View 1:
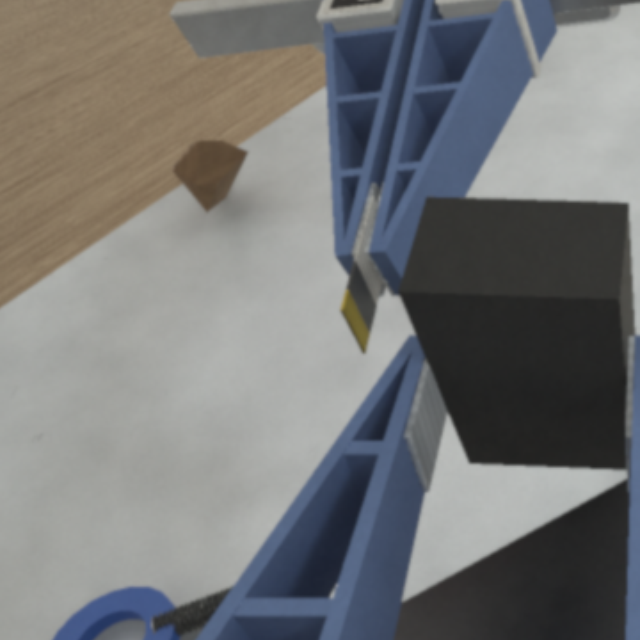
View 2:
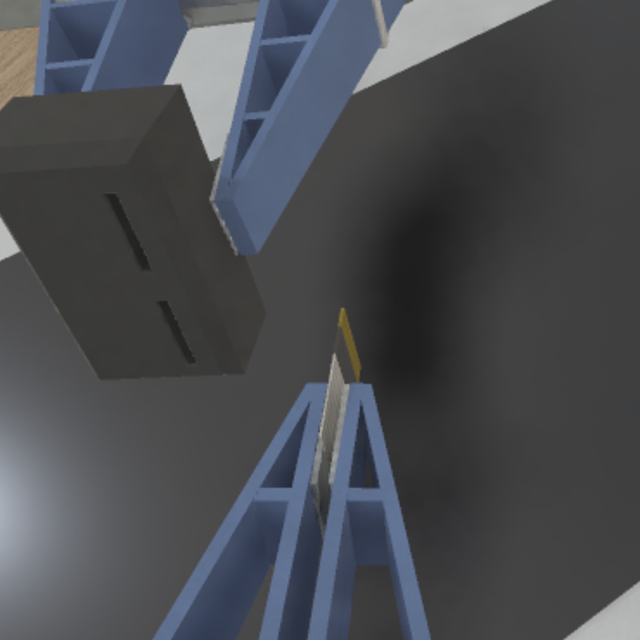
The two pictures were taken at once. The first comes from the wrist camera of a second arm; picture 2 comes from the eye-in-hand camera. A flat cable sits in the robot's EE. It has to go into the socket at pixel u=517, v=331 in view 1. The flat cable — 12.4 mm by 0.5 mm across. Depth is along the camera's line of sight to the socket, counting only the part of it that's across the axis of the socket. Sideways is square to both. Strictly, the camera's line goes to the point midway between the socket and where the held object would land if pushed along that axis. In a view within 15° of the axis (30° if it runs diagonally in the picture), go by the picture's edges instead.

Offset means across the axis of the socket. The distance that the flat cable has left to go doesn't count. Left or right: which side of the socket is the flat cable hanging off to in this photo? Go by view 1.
left
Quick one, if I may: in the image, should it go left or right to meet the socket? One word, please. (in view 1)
right
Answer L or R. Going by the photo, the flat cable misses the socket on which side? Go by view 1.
L
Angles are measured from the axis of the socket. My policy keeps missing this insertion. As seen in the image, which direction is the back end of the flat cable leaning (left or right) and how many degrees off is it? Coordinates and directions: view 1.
Left, 3 degrees
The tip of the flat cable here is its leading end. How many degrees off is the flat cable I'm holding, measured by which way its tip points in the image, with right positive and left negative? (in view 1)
3°
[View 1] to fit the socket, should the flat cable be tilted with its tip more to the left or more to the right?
left
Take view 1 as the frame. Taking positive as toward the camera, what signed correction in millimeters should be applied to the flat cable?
+11.6 mm
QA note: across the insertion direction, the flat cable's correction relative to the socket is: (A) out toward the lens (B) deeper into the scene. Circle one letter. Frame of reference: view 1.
A
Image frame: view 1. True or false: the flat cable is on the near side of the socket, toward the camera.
False
